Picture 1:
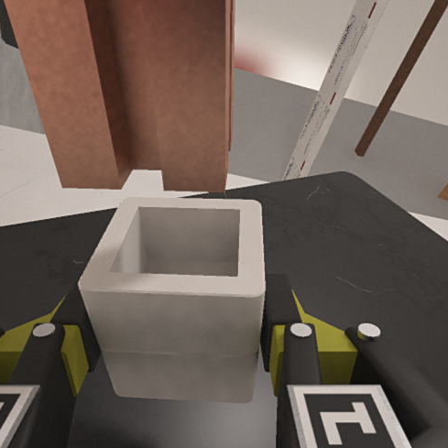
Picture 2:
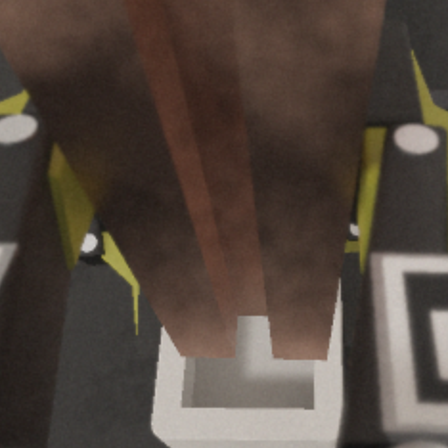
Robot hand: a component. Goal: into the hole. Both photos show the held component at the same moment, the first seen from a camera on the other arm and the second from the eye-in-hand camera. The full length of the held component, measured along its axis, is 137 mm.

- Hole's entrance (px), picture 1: (181, 237)
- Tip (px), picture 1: (158, 156)
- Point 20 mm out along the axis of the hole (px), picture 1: (175, 165)
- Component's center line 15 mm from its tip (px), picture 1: (149, 78)
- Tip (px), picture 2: (258, 284)
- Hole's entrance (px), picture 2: (251, 337)
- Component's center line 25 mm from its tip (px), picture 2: (252, 246)
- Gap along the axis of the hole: 24 mm
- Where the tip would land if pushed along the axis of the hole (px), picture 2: (262, 313)
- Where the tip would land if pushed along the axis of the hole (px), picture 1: (169, 249)

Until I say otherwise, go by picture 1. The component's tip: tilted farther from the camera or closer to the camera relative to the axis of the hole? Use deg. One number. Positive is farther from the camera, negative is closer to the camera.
0

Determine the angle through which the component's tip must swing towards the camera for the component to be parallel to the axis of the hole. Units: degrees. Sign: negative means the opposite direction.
0

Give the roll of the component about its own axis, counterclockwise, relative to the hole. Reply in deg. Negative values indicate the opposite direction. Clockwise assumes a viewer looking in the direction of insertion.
-1

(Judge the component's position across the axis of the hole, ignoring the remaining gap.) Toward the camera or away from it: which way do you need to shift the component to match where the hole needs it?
Away
